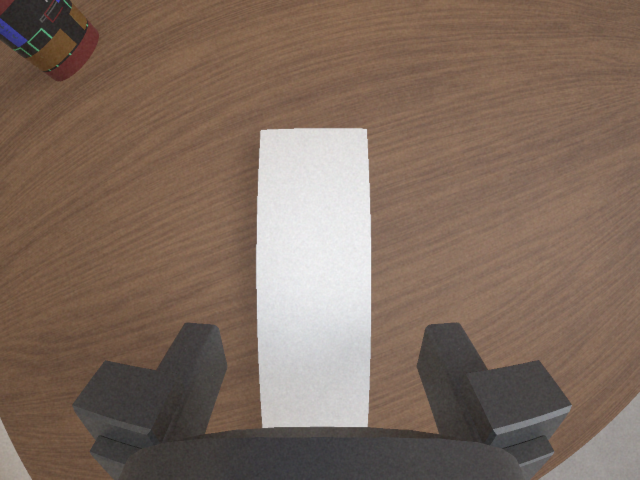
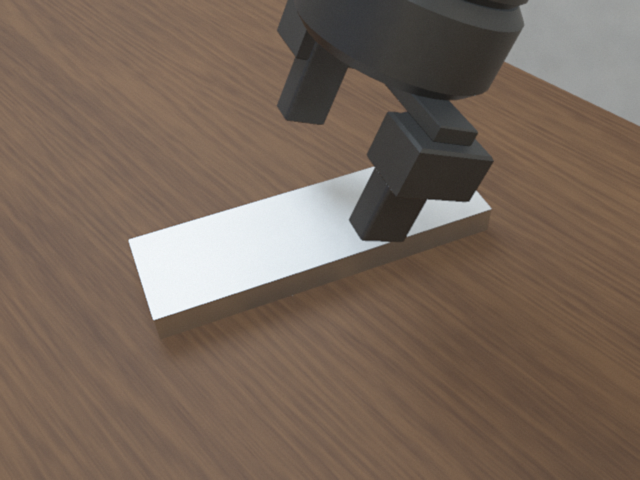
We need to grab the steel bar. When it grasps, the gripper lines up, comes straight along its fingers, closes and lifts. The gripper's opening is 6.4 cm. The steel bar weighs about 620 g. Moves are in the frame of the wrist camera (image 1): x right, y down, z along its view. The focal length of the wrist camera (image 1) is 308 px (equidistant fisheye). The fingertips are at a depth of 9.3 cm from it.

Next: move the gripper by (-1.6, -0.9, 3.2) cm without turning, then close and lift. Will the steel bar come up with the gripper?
No
